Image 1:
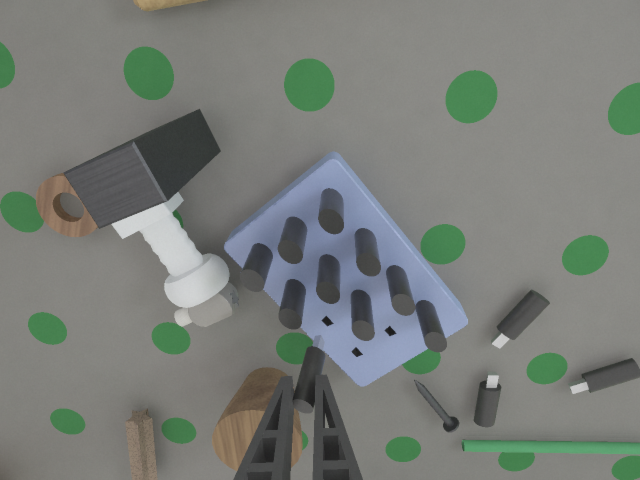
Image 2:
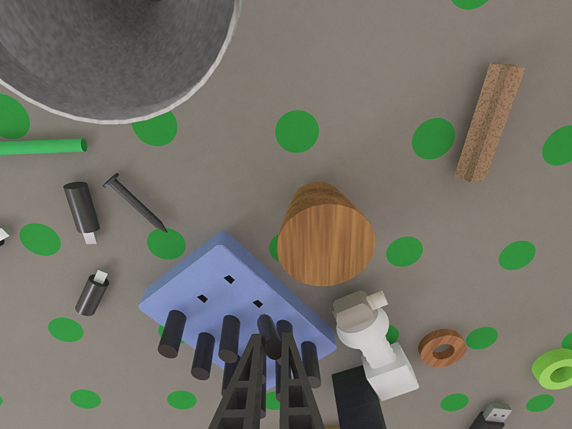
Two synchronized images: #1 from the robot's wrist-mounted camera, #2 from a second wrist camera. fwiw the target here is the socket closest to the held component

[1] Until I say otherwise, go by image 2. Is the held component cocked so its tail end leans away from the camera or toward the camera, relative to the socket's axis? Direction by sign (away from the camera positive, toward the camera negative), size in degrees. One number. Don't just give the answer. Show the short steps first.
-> Tip at [263, 317]
20 mm back along its center line: [270, 339]
If it were straight, that would be at [262, 353]
The difference has a component of 11.9 px toward the camera
At about 1.8 px/mm, that's 11.9 / 1.8 = 6.6 mm
Its tail end leans asin(6.6 / 20) = 19° that way, so its tip points away from the camera
Final answer: -19
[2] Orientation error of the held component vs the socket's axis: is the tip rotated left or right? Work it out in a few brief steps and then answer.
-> Tip at [263, 317]
20 mm back along its center line: [270, 339]
If it were straight, that would be at [262, 353]
The difference has a component of 7.8 px right
At about 2.55 px/mm, that's 7.8 / 2.55 = 3.1 mm
Its tail end leans asin(3.1 / 20) = 9° that way, so its tip points left
Final answer: Left
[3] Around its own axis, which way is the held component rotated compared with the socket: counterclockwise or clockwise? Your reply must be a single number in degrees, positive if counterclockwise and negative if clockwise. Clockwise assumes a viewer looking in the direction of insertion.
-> -23
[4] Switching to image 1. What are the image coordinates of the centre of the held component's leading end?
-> [319, 338]
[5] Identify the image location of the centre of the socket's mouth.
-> [327, 321]
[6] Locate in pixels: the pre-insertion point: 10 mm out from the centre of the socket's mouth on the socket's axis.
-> [326, 336]
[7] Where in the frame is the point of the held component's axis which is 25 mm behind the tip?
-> [304, 399]
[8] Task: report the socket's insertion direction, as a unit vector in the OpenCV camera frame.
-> [0.04, -0.41, 0.91]
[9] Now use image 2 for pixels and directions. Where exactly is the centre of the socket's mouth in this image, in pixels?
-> [258, 303]
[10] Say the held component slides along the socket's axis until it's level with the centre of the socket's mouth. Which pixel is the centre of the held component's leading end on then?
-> [263, 302]
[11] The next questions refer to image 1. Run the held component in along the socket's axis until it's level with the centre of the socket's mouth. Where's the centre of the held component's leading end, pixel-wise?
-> [320, 323]
